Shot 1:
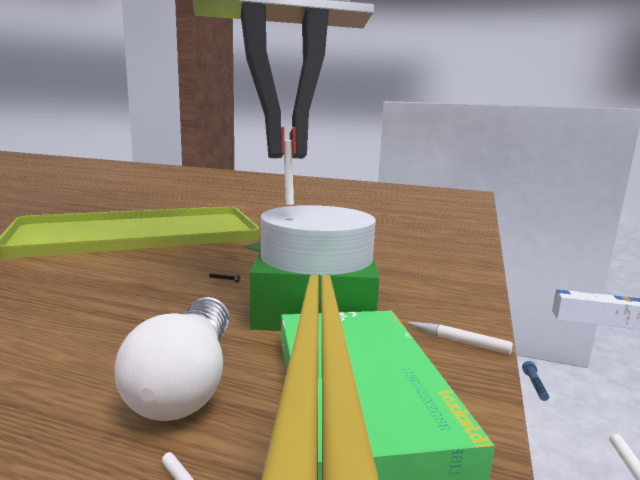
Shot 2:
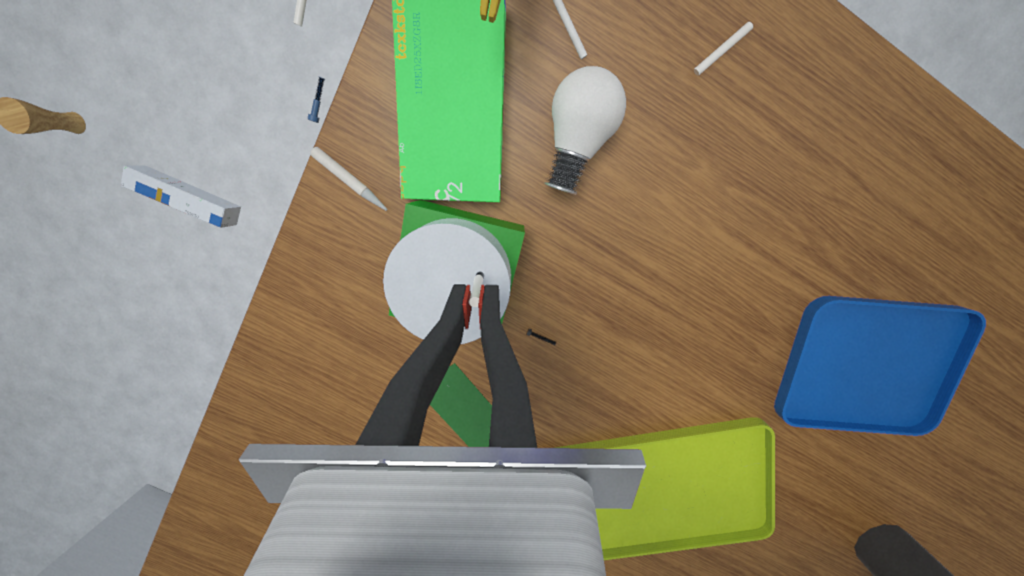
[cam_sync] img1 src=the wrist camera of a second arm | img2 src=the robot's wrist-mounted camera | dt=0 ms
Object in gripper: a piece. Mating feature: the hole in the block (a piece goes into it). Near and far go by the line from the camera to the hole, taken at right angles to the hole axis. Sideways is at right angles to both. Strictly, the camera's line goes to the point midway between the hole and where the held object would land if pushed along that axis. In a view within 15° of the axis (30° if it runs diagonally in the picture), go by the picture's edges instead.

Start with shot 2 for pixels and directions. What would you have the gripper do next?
Swing the piece's back end 3 degrees left, pivoting on its tip. Move the piece 0.8 mm away from the camera. Then push it straight in.
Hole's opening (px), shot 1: (289, 219)
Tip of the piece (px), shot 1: (289, 203)
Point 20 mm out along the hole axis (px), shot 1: (290, 190)
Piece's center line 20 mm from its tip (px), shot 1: (288, 174)
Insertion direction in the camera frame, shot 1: [-0.04, 0.96, 0.27]
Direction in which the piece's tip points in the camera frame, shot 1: [0.02, 0.96, 0.28]
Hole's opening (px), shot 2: (480, 275)
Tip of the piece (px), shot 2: (478, 279)
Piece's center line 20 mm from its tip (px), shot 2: (477, 288)
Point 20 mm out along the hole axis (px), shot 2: (476, 284)
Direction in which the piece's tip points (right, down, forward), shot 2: [-0.04, -0.29, 0.96]
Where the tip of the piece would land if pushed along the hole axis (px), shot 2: (480, 274)
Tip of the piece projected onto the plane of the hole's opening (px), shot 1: (289, 219)
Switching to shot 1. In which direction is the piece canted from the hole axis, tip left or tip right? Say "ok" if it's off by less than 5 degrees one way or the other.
ok
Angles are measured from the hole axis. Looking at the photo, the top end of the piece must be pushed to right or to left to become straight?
right
